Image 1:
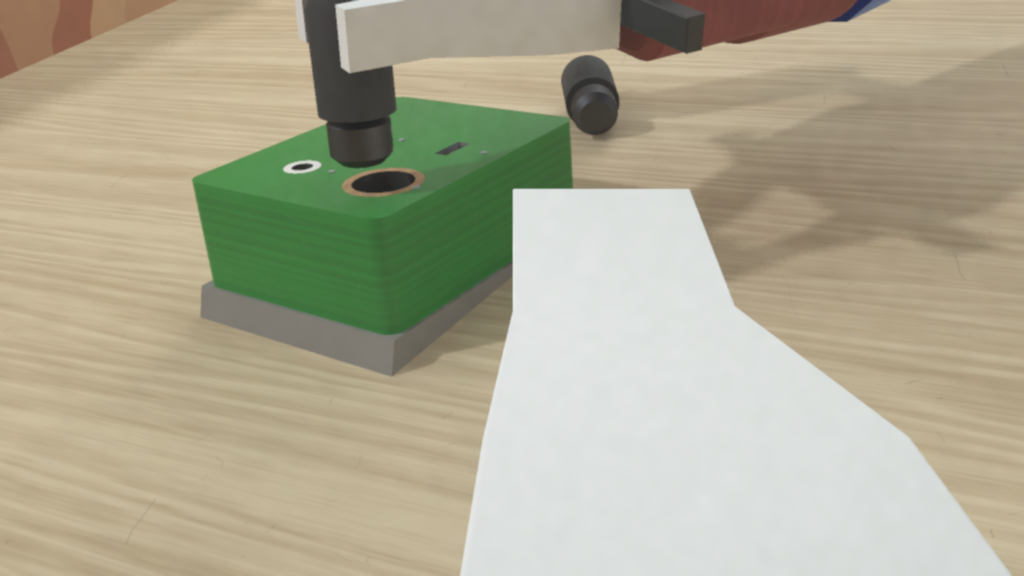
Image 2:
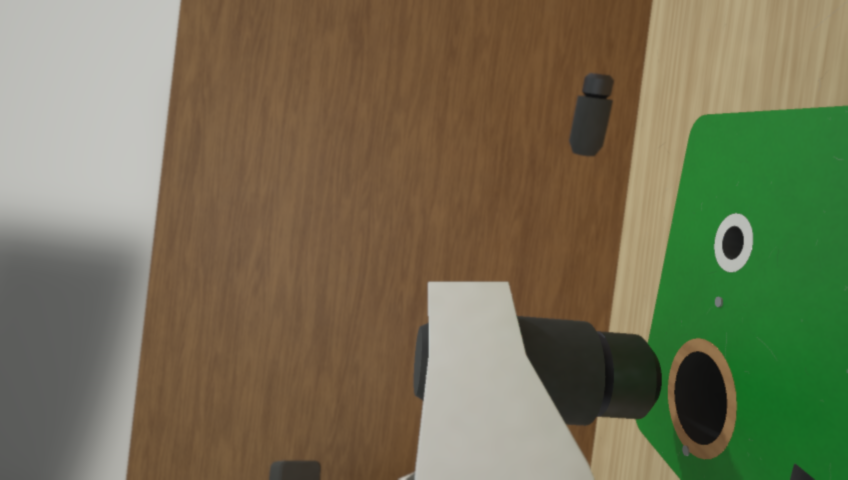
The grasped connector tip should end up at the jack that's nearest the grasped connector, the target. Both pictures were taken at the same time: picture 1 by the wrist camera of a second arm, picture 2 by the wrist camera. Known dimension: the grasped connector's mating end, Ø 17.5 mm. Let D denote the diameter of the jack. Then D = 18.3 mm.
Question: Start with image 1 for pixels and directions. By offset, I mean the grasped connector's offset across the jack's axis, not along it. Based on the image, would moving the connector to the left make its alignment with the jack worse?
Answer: Yes
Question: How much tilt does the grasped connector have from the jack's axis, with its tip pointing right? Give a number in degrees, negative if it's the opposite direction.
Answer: -1
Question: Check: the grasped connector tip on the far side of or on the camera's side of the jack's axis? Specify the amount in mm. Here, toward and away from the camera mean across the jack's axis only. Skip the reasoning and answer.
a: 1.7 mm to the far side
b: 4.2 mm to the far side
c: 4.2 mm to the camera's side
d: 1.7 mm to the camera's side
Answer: c
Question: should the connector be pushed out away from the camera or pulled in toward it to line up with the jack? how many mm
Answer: pushed out away from the camera, 4.2 mm
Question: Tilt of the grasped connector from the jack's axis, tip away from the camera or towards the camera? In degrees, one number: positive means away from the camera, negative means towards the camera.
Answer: 0
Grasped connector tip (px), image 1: (362, 161)
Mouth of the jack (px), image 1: (383, 181)
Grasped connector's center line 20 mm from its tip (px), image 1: (354, 89)
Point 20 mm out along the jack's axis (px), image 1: (374, 113)
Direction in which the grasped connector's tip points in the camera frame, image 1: [0.05, 0.91, 0.42]
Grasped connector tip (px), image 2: (646, 376)
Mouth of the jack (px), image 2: (698, 396)
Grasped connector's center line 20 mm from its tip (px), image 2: (555, 370)
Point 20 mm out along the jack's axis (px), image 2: (603, 388)
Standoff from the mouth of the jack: 8.1 mm
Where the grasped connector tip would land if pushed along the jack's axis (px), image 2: (682, 379)
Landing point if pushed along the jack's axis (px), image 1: (366, 188)
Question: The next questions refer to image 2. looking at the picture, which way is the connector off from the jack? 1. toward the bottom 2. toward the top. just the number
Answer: 2
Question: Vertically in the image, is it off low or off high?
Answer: High
